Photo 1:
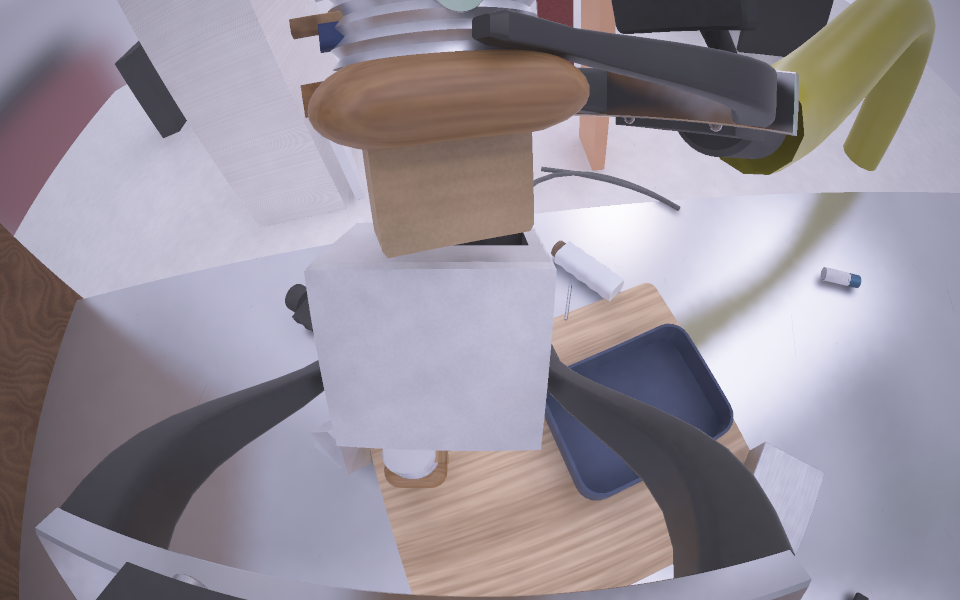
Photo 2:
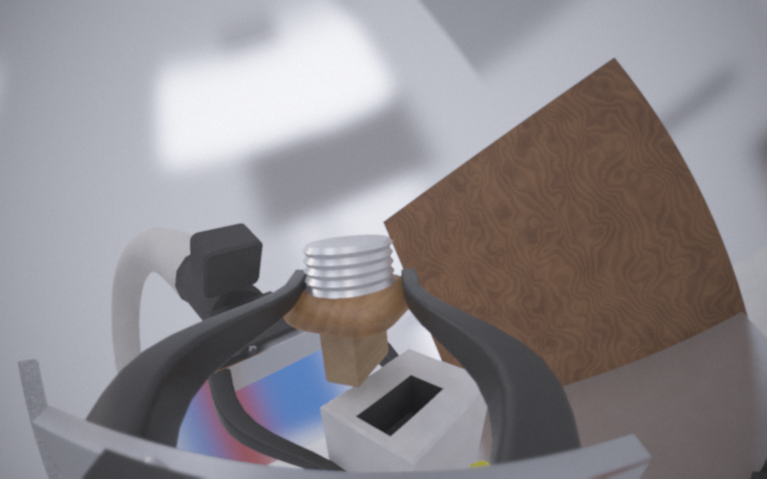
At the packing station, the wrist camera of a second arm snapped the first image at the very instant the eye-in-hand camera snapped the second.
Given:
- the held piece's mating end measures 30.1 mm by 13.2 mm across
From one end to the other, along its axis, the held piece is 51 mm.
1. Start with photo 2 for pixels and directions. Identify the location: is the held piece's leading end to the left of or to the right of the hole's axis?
Left

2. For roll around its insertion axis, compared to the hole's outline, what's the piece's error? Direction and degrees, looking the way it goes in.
Counterclockwise 19°

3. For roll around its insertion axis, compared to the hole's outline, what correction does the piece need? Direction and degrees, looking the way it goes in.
Clockwise 19°

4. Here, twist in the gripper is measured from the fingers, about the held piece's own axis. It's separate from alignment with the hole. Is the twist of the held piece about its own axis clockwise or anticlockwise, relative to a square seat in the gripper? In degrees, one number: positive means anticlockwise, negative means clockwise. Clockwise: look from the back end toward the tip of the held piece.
-21

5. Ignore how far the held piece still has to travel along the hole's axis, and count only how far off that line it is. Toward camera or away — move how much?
15.1 mm toward the camera.

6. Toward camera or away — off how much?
15.1 mm away from the camera.

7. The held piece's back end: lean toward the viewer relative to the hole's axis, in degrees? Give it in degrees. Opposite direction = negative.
-7

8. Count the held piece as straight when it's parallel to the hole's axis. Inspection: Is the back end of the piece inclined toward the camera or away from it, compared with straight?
The back end is inclined 7° away from the camera.

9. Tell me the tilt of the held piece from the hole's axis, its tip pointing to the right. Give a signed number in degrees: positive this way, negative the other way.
3

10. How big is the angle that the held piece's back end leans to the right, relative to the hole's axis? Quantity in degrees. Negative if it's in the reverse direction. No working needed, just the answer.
-3
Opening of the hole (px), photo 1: (460,237)
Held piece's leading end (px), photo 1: (452,233)
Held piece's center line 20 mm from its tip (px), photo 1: (443,135)
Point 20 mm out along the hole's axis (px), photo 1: (460,158)
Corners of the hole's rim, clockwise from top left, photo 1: (402,230), (522,230), (528,245), (391,246)
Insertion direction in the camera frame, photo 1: [0.00, 0.92, 0.39]
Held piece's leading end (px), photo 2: (359,367)
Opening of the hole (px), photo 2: (401,402)
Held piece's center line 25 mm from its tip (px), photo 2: (353,308)
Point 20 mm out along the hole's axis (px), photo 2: (402,359)
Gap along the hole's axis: 6.3 mm
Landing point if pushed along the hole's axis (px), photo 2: (360,379)
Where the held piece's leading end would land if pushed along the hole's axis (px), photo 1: (453,263)
